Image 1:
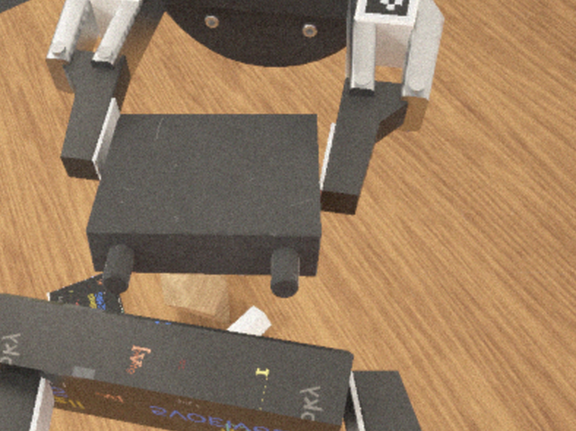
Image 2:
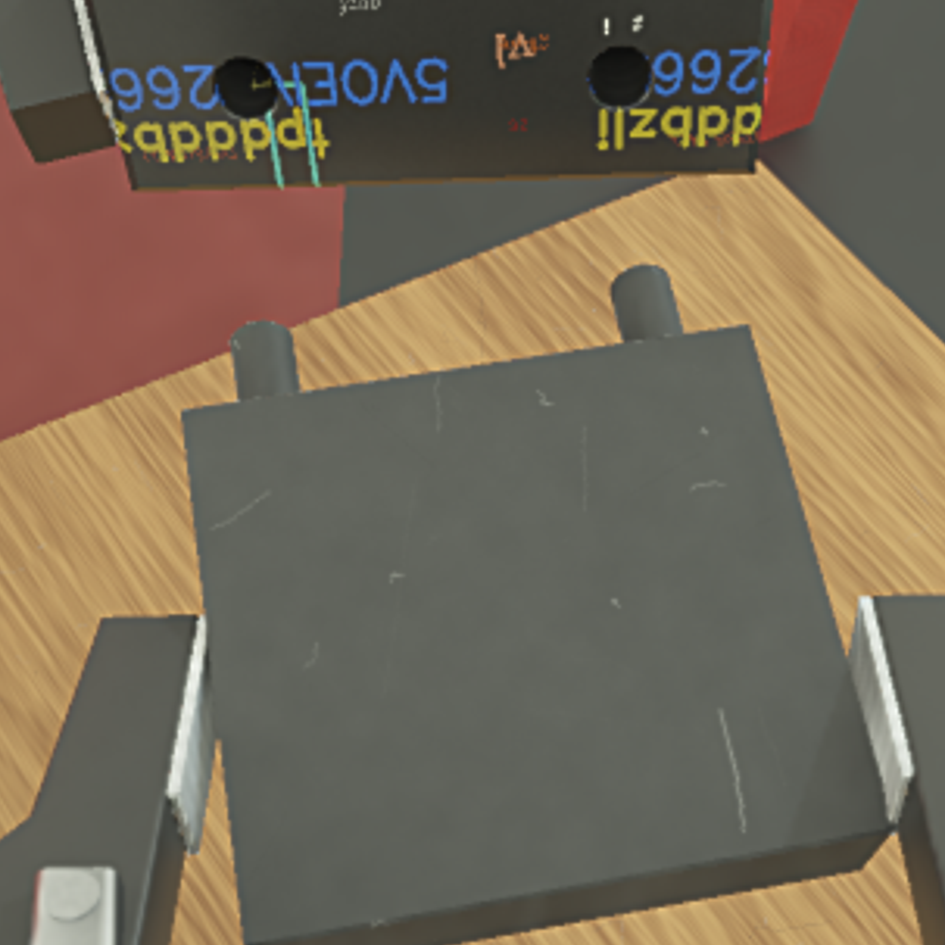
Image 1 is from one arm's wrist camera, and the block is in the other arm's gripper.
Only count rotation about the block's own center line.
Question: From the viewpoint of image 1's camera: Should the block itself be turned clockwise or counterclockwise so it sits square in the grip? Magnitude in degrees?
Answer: clockwise, 2 degrees

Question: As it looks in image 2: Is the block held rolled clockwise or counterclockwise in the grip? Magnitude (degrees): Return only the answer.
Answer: clockwise, 2 degrees

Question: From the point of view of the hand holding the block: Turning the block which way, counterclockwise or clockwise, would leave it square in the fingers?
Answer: counterclockwise
